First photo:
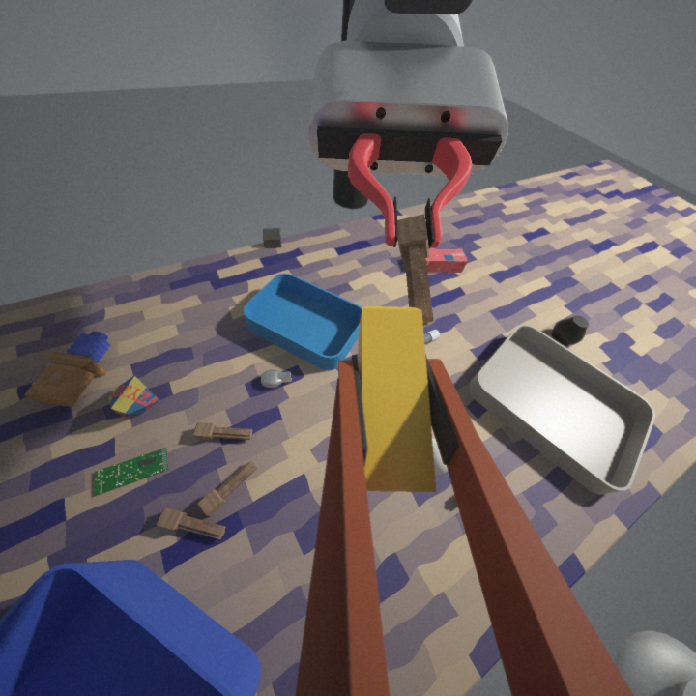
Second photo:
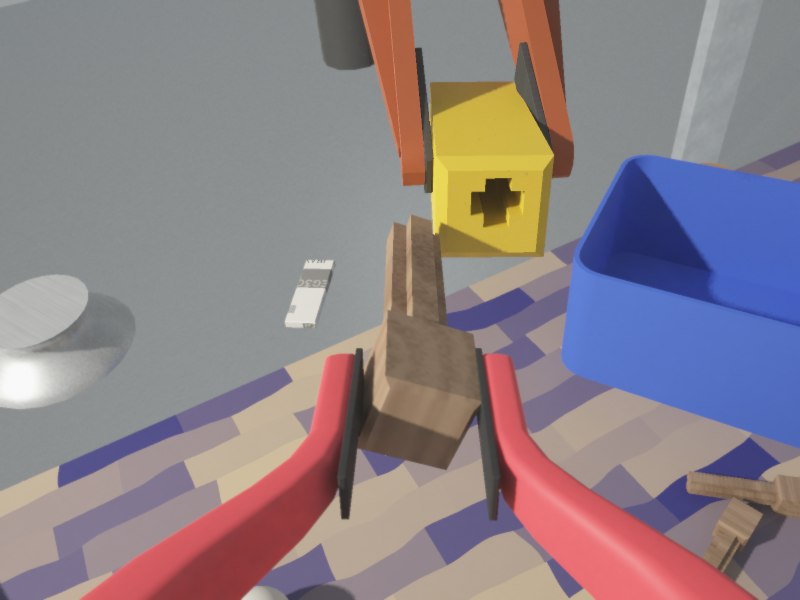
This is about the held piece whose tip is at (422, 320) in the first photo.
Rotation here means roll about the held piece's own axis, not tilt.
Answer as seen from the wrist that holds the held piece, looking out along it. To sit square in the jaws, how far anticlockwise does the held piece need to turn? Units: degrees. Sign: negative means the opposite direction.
19.6
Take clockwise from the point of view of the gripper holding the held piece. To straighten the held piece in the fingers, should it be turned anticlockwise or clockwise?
anticlockwise
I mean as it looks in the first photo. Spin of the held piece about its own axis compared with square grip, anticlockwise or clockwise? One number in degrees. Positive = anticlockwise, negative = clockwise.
19.6
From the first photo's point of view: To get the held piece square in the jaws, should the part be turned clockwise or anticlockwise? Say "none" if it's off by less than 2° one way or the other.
clockwise
